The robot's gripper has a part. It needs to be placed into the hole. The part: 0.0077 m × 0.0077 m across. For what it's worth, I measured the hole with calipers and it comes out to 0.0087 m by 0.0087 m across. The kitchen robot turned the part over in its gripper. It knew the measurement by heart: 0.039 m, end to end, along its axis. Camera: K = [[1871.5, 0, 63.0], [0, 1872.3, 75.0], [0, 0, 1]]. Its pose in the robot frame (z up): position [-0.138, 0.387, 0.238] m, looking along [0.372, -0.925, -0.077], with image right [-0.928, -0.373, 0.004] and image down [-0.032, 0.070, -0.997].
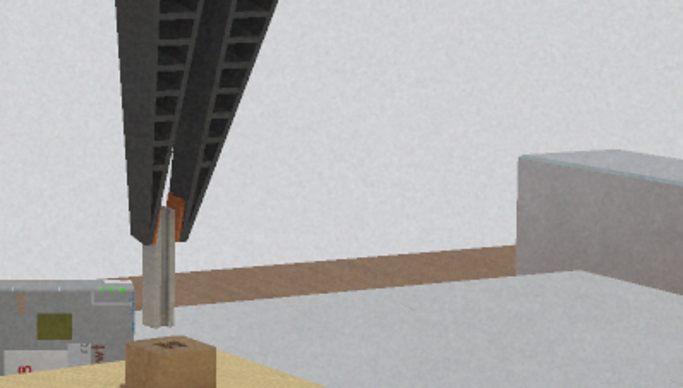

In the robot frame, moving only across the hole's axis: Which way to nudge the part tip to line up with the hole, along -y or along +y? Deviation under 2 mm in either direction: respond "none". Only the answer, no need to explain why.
-y
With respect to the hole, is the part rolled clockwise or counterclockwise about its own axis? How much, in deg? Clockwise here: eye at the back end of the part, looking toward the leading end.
Unclear from this view: somewhere between 8 degrees clockwise and 27 degrees counterclockwise. I'd look again from closer, or from another side.
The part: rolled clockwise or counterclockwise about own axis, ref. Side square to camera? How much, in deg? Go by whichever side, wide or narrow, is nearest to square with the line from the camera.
Unclear from this view: somewhere between 20 degrees counterclockwise and 55 degrees counterclockwise. A closer look or another angle would help.
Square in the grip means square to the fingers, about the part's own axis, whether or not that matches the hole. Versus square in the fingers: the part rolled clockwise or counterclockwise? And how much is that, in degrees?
Can't tell exactly from this view: probably between 19 degrees clockwise and 15 degrees counterclockwise. I'd look again from closer, or from another side.
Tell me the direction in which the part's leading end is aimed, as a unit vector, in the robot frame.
[0.00, 0.00, -1.00]
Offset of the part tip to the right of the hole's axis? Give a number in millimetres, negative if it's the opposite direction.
-4.2
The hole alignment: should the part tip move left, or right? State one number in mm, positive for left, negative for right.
-4.2
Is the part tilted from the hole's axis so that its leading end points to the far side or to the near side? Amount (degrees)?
0 degrees
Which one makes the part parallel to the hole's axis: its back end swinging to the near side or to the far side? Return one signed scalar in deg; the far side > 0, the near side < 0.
0
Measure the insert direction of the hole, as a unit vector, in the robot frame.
[0.00, 0.00, -1.00]
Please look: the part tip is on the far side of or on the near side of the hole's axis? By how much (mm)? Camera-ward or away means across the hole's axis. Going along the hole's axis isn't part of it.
Can't tell exactly from this view: somewhere between 12.0 mm to the near side and 1.0 mm to the near side. I'd look again from closer, or from another side.
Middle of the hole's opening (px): [170, 344]
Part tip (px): [158, 325]
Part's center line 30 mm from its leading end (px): [158, 235]
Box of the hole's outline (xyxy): [154, 341, 187, 348]
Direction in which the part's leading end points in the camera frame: [0.00, 1.00, 0.08]
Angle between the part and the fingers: 14 degrees
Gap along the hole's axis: 7.0 mm
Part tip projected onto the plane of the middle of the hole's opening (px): [158, 346]
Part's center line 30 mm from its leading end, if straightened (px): [158, 235]
